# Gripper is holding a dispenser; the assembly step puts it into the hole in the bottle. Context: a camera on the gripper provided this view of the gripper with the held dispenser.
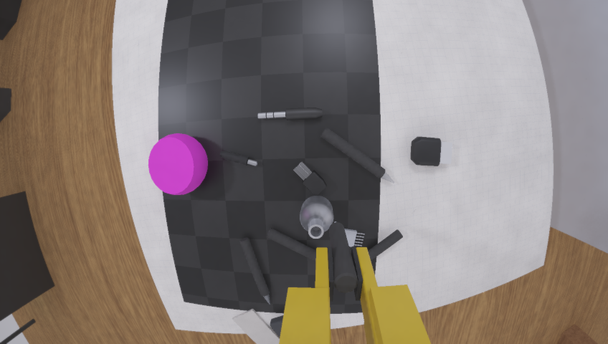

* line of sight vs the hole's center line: 21 degrees

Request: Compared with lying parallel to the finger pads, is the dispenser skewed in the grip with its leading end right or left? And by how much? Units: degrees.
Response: 0 degrees
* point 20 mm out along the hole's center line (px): [315, 241]
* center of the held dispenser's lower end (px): [335, 222]
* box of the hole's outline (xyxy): [310, 226, 321, 236]

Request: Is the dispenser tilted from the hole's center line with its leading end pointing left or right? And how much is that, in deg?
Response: 0 degrees

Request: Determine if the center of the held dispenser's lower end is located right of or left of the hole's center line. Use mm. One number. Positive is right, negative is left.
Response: 16.1

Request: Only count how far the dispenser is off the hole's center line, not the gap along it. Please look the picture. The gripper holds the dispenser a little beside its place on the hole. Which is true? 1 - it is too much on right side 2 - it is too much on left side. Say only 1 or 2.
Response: 1
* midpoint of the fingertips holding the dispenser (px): [341, 256]
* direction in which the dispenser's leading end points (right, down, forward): [0.04, -0.14, 0.99]
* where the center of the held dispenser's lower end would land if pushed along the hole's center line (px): [334, 219]

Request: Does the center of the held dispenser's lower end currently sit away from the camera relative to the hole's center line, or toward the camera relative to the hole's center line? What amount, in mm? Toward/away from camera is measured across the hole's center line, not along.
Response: toward, 9.3 mm
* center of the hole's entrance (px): [316, 231]
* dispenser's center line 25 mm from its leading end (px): [337, 233]
